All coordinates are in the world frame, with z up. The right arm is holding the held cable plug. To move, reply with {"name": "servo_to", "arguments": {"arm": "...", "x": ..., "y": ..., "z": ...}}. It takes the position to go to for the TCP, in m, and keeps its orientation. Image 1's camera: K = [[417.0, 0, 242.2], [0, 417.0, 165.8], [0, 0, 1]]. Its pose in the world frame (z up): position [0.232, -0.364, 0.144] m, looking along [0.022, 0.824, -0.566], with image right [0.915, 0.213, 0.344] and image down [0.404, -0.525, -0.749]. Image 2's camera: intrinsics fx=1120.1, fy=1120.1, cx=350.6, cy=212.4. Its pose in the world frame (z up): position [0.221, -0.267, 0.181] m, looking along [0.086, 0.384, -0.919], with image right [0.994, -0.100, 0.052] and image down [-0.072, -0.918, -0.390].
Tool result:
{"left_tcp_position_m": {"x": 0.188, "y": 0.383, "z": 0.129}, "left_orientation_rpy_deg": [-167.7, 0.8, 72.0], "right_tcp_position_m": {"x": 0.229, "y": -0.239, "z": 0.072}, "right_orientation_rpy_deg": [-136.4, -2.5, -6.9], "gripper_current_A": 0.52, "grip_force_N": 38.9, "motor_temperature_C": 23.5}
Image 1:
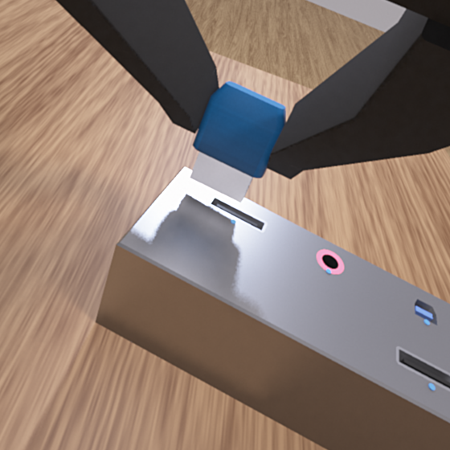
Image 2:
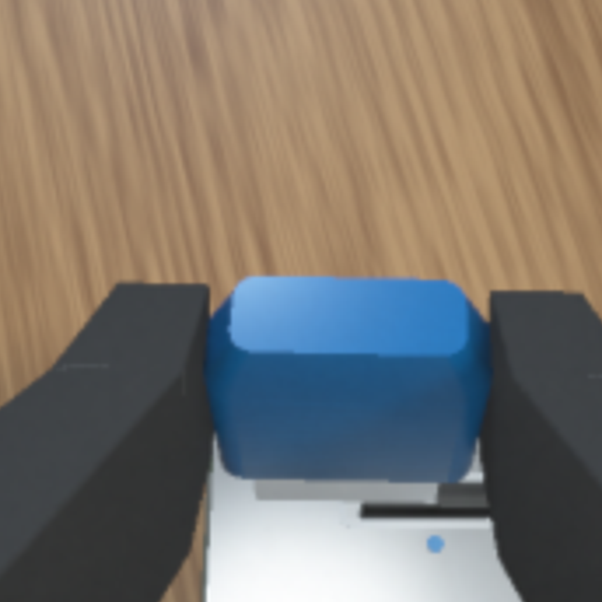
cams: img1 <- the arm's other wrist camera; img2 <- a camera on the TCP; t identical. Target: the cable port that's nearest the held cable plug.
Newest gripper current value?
0.52 A
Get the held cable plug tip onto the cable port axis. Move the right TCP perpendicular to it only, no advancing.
{"name": "servo_to", "arguments": {"arm": "right", "x": 0.240, "y": -0.241, "z": 0.072}}
